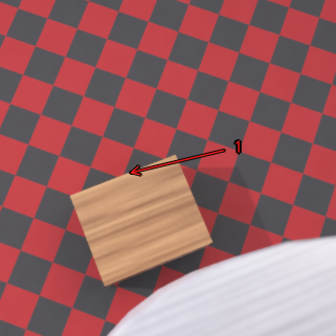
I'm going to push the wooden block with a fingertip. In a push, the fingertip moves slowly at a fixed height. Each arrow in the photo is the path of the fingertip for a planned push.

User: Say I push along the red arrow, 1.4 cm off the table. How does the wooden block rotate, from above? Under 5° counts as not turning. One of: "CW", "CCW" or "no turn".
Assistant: CCW
